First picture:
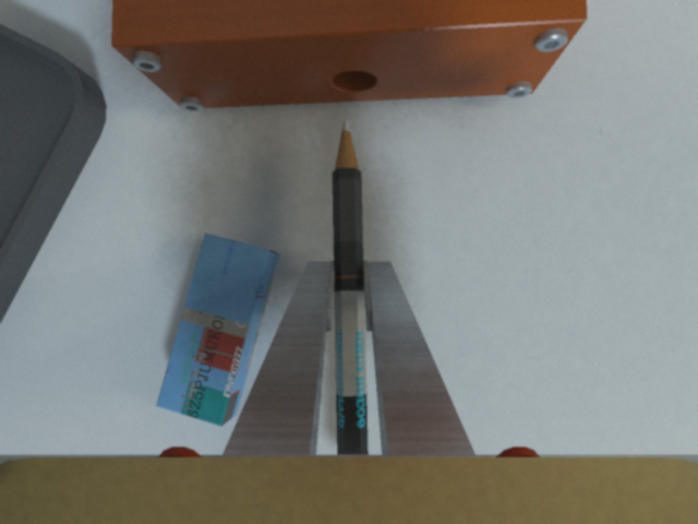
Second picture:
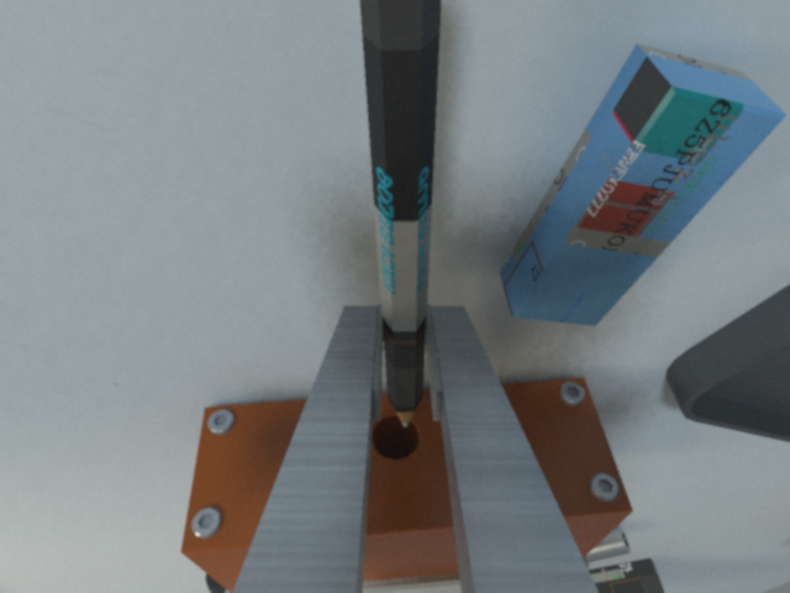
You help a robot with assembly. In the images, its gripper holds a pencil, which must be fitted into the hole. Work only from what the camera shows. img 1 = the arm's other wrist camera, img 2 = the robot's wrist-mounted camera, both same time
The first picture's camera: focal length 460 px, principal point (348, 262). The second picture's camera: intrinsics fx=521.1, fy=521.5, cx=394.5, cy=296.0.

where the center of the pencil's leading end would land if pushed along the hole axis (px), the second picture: (405, 444)
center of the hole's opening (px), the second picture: (395, 436)
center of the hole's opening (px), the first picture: (354, 82)
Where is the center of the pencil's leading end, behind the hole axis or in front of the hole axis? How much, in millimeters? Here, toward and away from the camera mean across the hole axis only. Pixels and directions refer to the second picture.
in front, 2.2 mm
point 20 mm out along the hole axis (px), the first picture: (355, 155)
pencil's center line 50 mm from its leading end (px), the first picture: (349, 311)
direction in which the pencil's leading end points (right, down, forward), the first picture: [-0.02, -0.99, 0.10]
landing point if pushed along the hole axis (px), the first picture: (345, 78)
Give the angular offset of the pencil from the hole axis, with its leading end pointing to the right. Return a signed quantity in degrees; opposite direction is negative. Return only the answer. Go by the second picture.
1
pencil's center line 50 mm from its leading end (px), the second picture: (404, 296)
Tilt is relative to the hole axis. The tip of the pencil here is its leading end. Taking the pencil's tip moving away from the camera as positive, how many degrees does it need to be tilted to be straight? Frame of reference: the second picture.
-2°
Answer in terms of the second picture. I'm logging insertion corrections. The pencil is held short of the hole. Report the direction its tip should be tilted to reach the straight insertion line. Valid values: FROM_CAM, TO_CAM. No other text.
TO_CAM
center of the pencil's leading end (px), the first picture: (345, 118)
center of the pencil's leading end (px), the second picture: (405, 425)
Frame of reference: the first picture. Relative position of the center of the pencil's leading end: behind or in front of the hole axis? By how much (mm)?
in front, 2.2 mm
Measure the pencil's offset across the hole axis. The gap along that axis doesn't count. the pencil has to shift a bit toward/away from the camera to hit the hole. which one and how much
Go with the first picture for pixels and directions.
away, 2.2 mm
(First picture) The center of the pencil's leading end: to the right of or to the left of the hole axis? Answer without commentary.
left
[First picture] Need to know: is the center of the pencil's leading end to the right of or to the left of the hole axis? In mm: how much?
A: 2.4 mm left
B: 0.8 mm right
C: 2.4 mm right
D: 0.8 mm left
A
